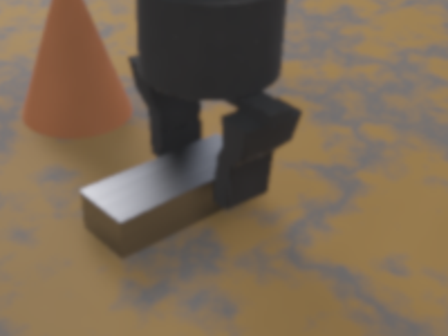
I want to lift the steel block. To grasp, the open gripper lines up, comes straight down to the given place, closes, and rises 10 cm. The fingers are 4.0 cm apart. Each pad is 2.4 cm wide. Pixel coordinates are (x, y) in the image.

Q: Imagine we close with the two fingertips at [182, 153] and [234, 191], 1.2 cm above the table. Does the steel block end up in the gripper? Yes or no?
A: Yes
